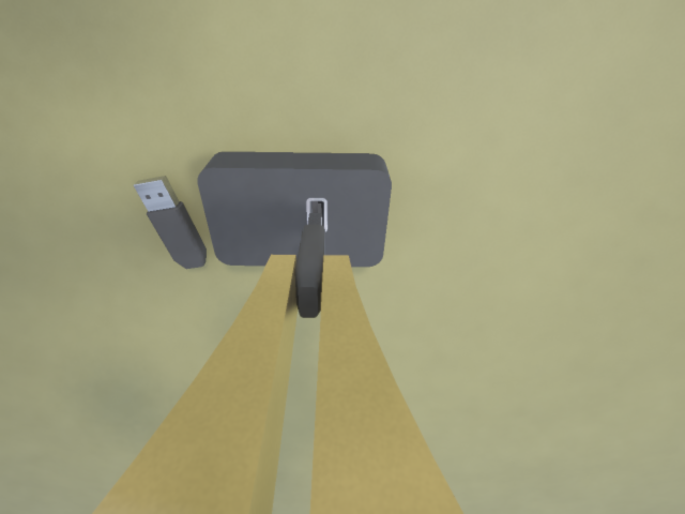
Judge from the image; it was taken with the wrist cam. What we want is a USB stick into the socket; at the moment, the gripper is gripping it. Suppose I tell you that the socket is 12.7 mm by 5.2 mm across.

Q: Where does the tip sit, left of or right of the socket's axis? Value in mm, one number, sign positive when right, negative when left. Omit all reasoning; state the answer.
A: -0.1
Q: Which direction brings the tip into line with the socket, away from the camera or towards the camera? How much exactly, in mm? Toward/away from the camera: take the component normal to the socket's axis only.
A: Away, 0.3 mm
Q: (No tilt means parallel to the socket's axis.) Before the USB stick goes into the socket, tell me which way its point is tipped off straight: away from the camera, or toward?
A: Away
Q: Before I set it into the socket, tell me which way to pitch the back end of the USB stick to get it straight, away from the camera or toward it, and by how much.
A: Away from the camera by 8°
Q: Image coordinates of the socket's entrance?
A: (317, 216)
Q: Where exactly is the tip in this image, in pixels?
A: (315, 228)
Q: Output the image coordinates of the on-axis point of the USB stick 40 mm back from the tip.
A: (308, 296)
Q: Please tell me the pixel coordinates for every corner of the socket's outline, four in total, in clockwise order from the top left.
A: (309, 200), (324, 200), (324, 230), (310, 230)
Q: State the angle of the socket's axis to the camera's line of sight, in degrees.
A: 31 degrees
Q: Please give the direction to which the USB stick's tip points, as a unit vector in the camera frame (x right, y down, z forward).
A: [-0.01, -0.47, 0.88]
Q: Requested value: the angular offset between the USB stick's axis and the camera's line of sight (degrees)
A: 25 degrees
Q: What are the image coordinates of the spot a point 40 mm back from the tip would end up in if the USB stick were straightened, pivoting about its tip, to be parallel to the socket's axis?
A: (308, 312)
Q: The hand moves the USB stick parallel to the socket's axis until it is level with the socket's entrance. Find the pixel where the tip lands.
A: (317, 215)
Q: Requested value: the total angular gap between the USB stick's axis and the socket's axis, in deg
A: 8 degrees
